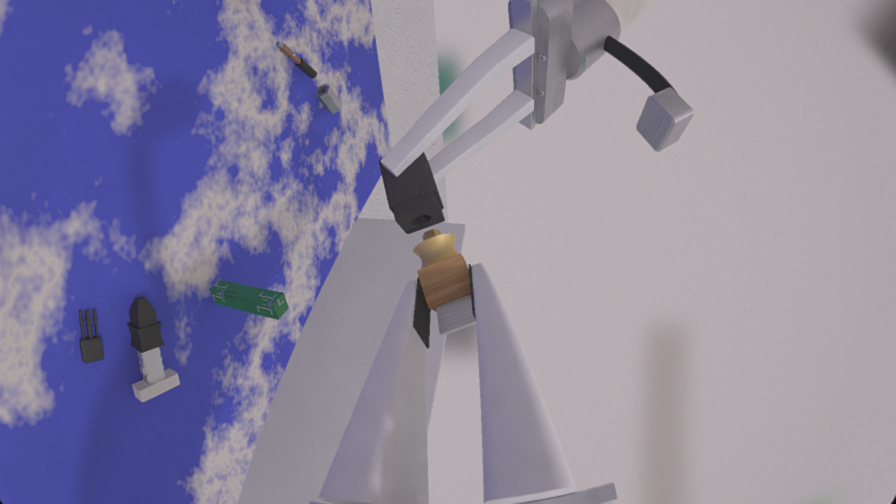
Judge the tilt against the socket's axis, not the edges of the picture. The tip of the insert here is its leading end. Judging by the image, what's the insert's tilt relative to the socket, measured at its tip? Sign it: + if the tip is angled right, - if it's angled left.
-2°

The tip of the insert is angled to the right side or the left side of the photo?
It is angled to the left side.

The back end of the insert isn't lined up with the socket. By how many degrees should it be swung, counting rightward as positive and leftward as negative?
-2°

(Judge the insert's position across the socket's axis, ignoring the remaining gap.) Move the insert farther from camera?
No

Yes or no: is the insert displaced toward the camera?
No

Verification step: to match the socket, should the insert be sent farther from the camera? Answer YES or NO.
NO

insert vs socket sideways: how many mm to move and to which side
3.1 mm, left

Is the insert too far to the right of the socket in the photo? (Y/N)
Y
